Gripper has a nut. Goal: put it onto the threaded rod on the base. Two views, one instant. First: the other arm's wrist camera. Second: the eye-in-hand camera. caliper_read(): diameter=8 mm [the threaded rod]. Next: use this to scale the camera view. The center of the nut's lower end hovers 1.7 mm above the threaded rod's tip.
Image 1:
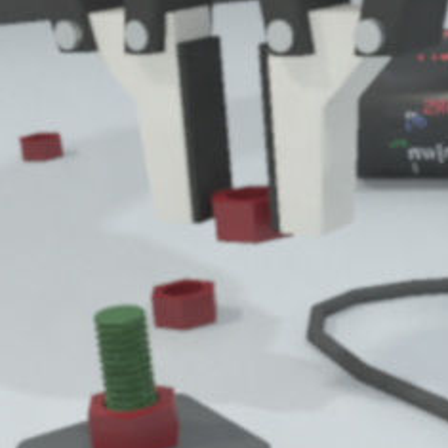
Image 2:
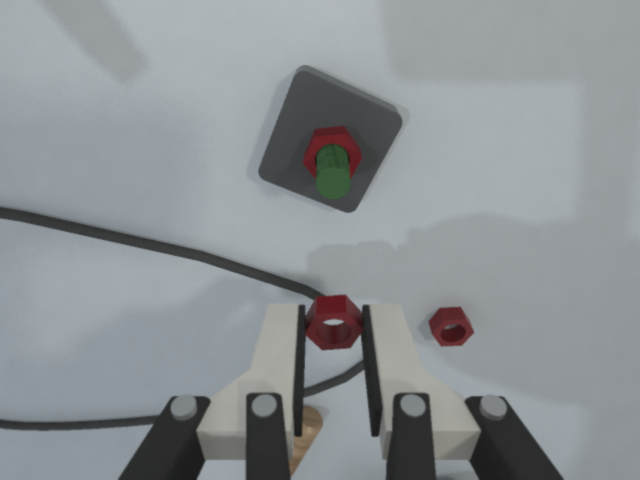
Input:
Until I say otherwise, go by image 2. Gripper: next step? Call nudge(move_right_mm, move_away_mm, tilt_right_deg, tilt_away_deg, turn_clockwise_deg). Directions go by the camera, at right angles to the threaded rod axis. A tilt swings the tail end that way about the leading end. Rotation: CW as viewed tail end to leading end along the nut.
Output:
nudge(0.8, -36.0, -1, -2, 0)
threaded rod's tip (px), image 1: (119, 312)
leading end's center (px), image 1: (255, 234)
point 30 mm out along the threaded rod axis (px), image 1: (91, 109)
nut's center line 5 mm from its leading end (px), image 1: (252, 204)
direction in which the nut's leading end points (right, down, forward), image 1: [0.07, 0.93, 0.36]
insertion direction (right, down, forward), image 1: [0.08, 0.92, 0.39]
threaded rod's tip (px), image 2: (333, 184)
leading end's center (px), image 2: (333, 312)
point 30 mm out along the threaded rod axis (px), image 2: (336, 263)
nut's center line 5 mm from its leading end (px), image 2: (333, 326)
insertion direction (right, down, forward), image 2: [0.01, -0.54, 0.84]
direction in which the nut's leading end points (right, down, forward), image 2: [0.00, -0.57, 0.82]
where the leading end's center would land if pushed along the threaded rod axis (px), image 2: (333, 308)
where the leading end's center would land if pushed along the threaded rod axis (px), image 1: (255, 243)
